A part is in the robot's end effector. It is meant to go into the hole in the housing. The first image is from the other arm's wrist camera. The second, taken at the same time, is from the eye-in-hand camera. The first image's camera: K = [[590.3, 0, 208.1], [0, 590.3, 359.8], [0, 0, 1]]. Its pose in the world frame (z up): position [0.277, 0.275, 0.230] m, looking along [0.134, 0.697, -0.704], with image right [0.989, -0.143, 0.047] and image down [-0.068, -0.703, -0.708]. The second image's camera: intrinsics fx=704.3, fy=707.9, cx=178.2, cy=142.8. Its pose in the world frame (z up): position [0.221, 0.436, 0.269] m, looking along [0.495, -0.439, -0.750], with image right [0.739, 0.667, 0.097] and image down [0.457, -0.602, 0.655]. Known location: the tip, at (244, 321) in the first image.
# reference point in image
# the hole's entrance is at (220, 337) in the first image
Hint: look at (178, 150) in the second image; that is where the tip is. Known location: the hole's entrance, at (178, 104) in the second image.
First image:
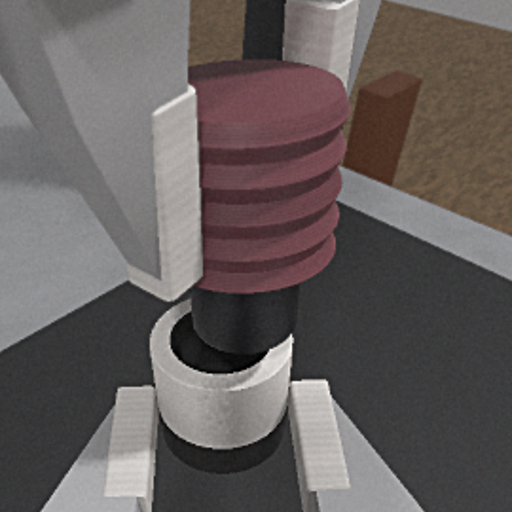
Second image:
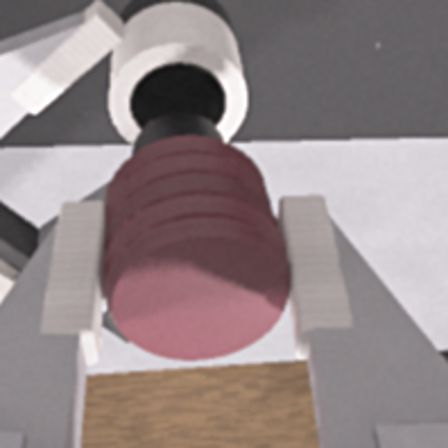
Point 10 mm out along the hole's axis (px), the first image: (219, 302)
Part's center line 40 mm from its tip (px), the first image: (242, 124)
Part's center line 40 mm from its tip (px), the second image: (197, 279)
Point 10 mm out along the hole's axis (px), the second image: (180, 130)
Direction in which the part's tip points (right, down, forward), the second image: [-0.08, -0.57, 0.82]
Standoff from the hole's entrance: 8 mm
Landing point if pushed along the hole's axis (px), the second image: (177, 128)
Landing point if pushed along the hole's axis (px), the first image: (244, 351)
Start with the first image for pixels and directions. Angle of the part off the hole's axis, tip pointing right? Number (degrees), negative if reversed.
0.8
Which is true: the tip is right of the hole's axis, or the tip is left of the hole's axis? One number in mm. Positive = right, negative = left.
5
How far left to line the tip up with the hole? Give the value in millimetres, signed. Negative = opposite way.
5
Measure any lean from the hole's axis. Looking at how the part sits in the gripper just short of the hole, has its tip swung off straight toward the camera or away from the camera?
Its tip has swung 3.9° toward the camera.
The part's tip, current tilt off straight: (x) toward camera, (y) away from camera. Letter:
x
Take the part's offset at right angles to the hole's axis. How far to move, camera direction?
4 mm away from the camera.
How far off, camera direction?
4 mm too close to the camera.
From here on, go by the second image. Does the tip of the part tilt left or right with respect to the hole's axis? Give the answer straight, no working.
Left
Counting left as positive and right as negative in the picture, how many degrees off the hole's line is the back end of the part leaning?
-2.7°
